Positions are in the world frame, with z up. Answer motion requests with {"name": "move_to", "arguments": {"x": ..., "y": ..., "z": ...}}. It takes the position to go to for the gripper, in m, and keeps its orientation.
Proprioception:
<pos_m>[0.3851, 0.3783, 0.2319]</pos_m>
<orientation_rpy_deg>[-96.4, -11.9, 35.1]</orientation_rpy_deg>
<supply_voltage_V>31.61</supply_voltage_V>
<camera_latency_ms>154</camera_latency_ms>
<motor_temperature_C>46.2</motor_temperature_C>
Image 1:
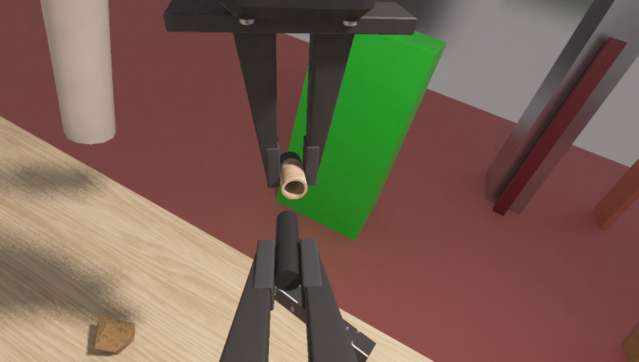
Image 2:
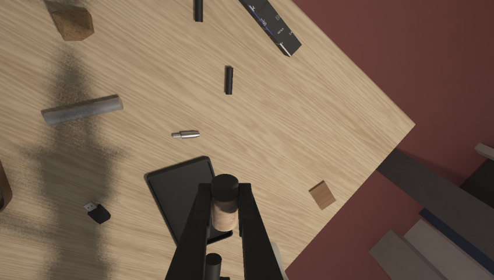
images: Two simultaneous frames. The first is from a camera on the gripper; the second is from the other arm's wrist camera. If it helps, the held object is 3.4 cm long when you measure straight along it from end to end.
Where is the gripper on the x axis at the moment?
0.3851 m
